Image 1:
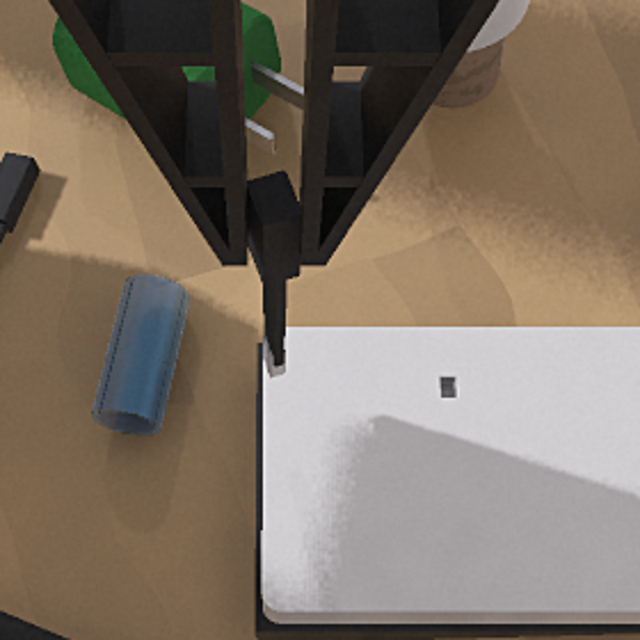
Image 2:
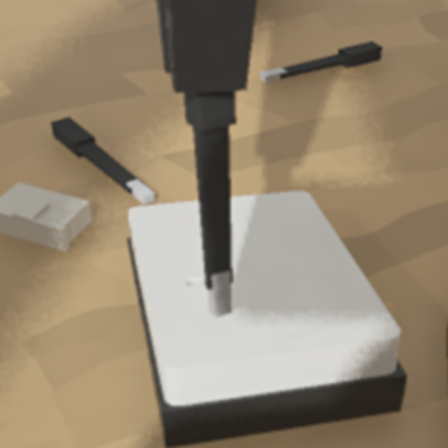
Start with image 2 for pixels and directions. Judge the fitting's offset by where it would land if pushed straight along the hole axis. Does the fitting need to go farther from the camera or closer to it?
Farther from the camera, by 31.2 mm.
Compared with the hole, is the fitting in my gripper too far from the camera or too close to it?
It's too close to the camera.
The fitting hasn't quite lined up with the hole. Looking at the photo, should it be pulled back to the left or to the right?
It should be pulled back to the left.
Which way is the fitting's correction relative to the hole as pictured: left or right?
Left
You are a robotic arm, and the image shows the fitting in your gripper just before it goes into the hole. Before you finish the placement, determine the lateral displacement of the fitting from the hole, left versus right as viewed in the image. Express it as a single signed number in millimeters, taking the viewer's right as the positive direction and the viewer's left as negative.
+5.1 mm
